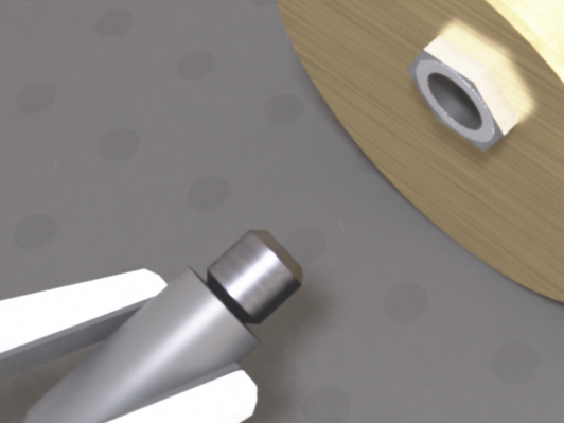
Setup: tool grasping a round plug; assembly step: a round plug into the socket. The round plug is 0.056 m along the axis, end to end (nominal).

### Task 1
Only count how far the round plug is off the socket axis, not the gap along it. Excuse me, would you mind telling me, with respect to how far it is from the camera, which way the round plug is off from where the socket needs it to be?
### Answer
Too far from the camera
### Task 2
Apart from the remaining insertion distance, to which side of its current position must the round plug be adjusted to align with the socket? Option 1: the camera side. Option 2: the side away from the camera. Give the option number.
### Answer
1
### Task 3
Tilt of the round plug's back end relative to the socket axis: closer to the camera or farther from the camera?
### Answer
farther
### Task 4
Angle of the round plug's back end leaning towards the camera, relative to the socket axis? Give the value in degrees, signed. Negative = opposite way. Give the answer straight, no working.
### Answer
-12
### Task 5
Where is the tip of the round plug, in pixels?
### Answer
(284, 249)
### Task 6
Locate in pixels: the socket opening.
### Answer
(454, 101)
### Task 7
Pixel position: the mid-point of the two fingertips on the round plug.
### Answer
(203, 337)
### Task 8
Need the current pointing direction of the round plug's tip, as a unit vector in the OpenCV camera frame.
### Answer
[0.71, -0.67, 0.23]
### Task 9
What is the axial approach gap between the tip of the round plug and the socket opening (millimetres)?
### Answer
43 mm
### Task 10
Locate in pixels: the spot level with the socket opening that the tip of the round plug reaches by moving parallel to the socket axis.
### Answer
(447, 99)
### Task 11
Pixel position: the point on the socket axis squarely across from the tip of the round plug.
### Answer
(291, 252)
